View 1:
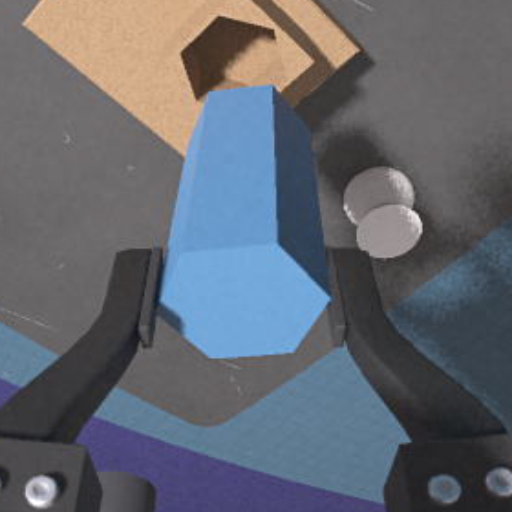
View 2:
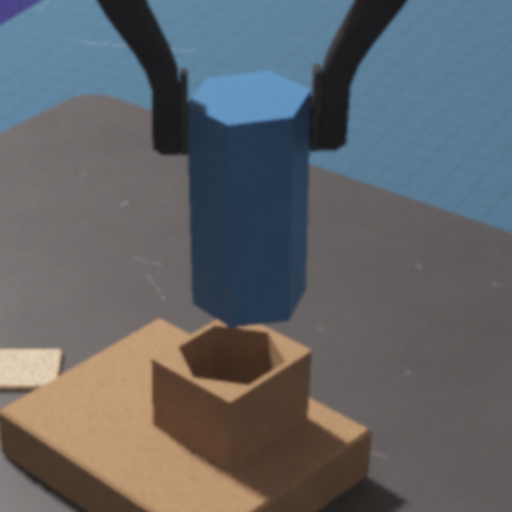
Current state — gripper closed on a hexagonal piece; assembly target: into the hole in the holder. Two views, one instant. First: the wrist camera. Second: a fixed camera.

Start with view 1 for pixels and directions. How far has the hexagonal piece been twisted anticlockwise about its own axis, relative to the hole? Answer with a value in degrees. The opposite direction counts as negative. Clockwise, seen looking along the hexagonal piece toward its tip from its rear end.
23
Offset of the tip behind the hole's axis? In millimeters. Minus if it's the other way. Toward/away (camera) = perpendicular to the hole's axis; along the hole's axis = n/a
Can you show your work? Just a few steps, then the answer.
View 1: tip at (248,135), hole at (233,66)
View 2: tip at (249,296), hole at (231,354)
Let g be the gap along the axis, d the offset away from view 1's camera, and s the offset to the right in view 1
s ≈ 4.3 mm
In view 1 it looks 17.7 mm out along the axis: 0.37 g + 0.93 d - 0.03 s = 17.7
In view 2 it looks 16.0 mm out along the axis: 0.82 g - 0.58 d + 0.02 s = 16.0
Solving: g = 25.7 mm, d = 8.9 mm
Answer: 8.9
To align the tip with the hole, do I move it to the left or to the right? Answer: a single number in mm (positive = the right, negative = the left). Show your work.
Tip at (248,135), hole at (233,66)
Gap along the axis ≈ 25.8 mm
Pushed straight in, it lands at (247,94)
Its miss has a component of 14.6 px to the right
Scale that way ≈ 3.44 px/mm
Offset = 14.6 / 3.44 = 4.2 mm
Answer: -4.2
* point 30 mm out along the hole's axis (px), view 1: (231,111)
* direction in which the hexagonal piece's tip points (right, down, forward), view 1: [0.03, -0.58, 0.81]
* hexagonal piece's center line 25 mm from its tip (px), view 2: (248,219)
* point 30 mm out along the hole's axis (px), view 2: (232,267)
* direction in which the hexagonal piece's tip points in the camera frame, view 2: [0.11, 0.81, 0.57]
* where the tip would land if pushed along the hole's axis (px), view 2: (247,372)
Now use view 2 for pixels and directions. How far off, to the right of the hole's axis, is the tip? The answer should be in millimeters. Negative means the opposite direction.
4.7
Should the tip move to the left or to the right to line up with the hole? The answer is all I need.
left
